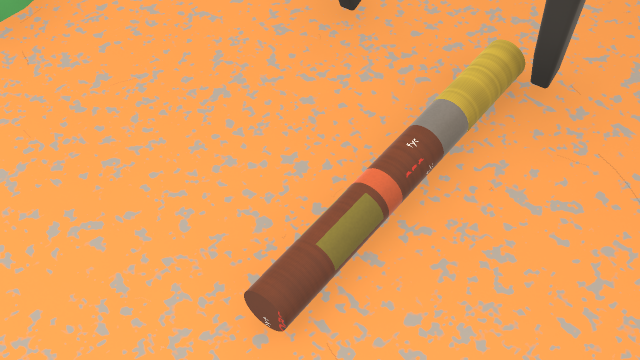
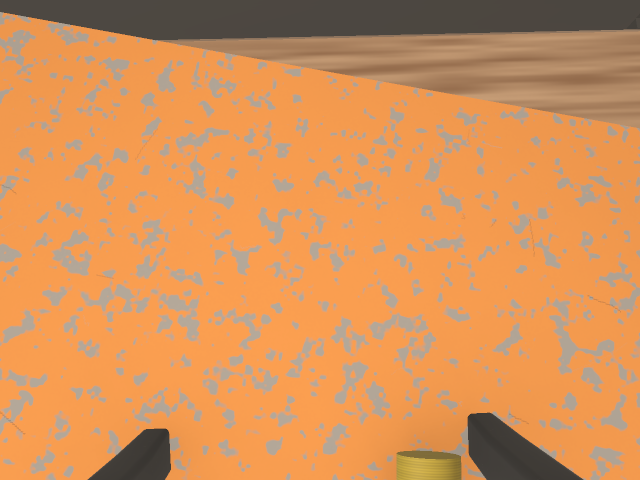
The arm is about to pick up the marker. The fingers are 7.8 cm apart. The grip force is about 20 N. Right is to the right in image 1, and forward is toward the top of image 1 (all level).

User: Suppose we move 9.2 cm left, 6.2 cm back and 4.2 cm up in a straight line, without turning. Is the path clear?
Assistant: No.
